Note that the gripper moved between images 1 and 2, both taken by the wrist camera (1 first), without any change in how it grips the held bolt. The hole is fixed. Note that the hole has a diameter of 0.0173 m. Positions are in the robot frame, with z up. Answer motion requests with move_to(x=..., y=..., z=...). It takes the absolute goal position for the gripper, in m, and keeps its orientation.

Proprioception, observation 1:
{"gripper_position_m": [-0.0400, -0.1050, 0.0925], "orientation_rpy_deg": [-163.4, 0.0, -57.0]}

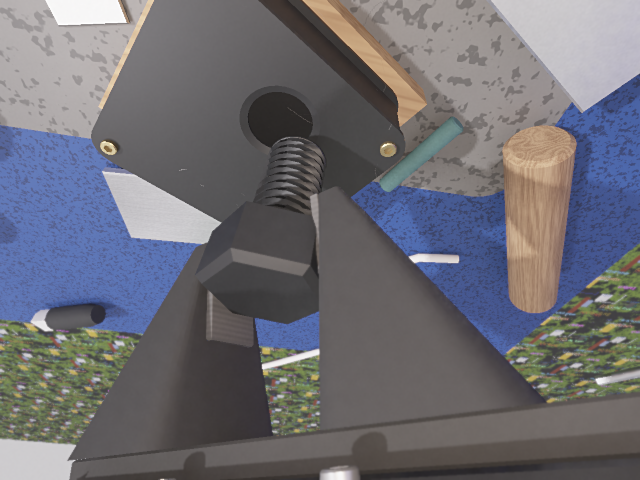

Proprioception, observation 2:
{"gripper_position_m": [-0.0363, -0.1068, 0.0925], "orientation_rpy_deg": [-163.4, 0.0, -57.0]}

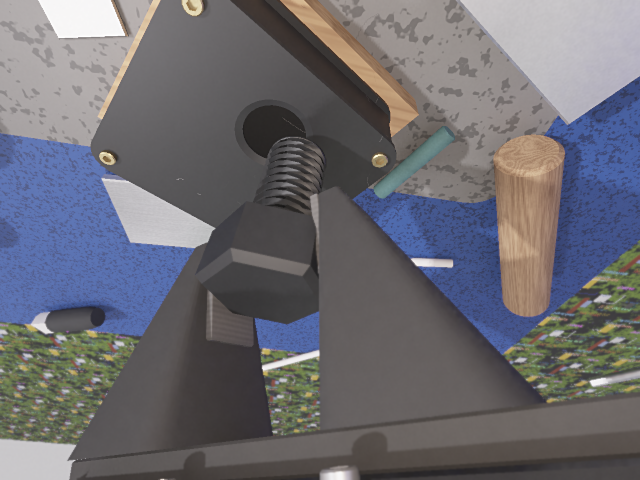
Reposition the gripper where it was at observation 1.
move_to(x=-0.0400, y=-0.1050, z=0.0925)

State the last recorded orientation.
[-163.4, 0.0, -57.0]
